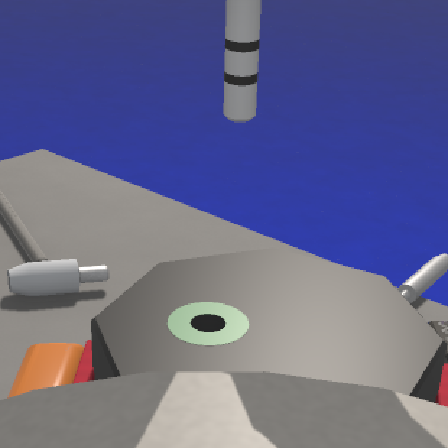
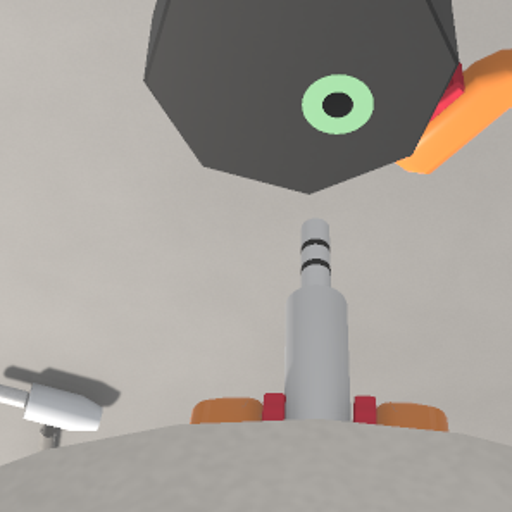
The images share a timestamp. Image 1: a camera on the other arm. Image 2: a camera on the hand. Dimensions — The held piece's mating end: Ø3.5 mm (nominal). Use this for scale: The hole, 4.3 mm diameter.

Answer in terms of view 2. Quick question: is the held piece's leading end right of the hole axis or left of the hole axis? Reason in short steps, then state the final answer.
Leading end at (315, 226), hole at (337, 104)
Gap along the axis ≈ 25.1 mm
Pushed straight in, it lands at (314, 102)
Its miss has a component of 23.2 px left
Scale that way ≈ 7.33 px/mm
Offset = 23.2 / 7.33 = 3.2 mm
Final answer: Left
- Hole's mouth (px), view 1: (208, 323)
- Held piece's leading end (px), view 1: (239, 118)
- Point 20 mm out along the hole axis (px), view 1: (212, 167)
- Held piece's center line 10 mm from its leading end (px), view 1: (242, 24)
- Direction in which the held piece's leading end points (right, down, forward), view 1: [-0.02, 0.84, 0.55]
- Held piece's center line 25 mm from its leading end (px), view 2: (317, 377)
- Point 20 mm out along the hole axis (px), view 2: (340, 201)
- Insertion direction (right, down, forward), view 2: [0.01, -0.77, 0.64]
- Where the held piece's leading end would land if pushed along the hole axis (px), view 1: (230, 316)
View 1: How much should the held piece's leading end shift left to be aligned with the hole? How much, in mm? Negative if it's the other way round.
2.7
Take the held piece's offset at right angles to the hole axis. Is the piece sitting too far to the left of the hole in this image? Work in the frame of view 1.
No
